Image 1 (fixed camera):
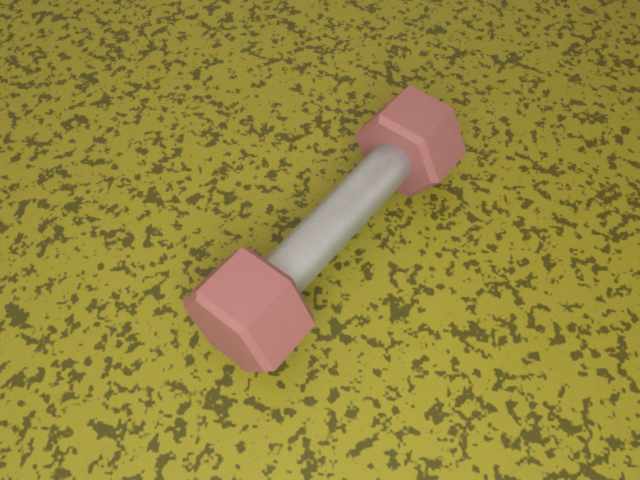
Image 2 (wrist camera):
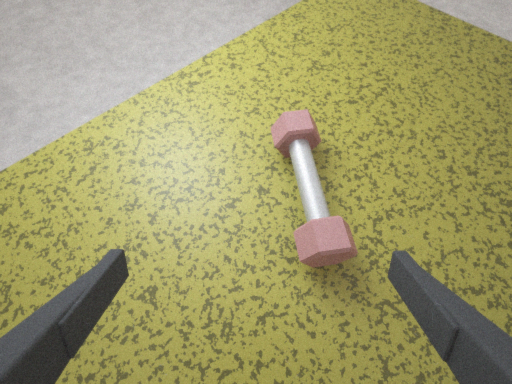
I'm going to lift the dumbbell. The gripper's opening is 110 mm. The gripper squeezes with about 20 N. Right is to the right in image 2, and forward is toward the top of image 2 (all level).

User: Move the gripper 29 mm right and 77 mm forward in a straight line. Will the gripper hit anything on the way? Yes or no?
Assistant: No
